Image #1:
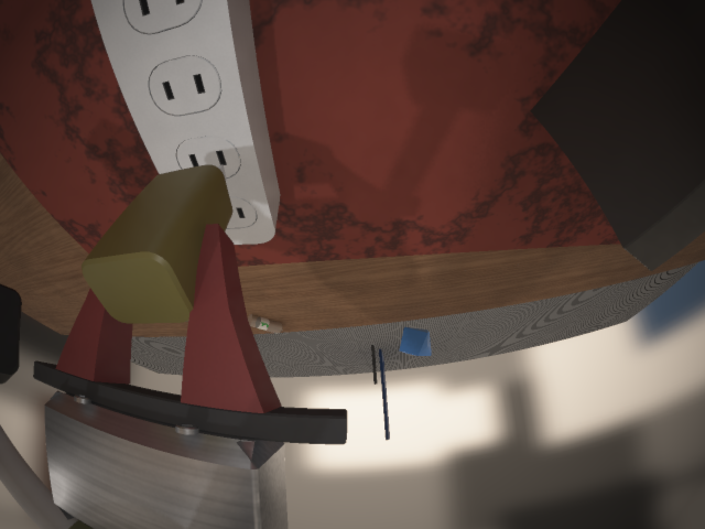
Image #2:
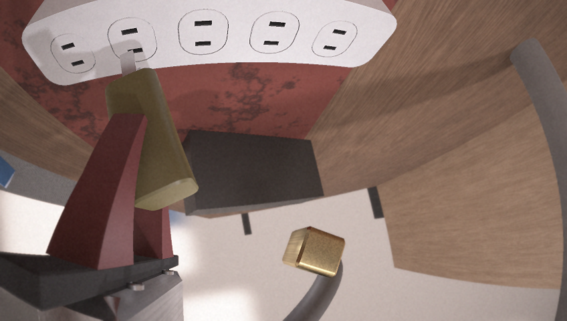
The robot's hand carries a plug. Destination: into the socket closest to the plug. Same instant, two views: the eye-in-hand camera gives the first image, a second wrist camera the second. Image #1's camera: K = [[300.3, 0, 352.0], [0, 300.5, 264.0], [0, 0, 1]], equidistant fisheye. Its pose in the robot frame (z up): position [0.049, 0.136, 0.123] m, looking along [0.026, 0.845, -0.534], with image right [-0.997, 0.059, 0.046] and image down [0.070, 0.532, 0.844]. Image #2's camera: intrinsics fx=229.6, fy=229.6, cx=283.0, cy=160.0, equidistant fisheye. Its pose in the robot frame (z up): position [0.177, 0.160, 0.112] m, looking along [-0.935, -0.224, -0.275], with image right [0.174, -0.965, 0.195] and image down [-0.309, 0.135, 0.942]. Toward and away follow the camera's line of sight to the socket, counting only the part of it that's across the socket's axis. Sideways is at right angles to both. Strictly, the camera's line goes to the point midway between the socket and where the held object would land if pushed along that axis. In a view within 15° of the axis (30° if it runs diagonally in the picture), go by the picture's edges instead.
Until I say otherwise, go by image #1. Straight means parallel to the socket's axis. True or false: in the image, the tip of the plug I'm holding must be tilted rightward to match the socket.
False

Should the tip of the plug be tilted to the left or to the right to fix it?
The tip should be tilted to the left.

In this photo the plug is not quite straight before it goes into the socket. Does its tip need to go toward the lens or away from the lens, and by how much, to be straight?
Toward the lens, 15°

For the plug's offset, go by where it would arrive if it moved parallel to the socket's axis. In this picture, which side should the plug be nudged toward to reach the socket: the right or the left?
It should be nudged toward the left.

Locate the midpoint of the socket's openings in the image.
(207, 159)

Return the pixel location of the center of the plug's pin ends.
(208, 174)

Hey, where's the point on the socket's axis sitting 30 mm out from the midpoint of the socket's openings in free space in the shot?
(185, 213)

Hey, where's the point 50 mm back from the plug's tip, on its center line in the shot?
(154, 255)

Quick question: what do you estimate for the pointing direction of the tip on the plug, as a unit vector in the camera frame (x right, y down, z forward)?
[-0.09, -0.65, 0.75]

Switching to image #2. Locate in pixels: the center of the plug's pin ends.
(130, 61)

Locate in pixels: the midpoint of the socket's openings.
(132, 41)

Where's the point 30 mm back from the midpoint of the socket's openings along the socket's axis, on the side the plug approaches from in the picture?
(120, 93)

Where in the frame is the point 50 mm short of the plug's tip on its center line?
(155, 161)

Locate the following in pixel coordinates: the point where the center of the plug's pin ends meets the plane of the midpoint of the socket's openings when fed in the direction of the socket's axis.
(134, 46)

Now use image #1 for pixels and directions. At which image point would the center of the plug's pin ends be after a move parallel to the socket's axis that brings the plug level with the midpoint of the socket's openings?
(215, 158)
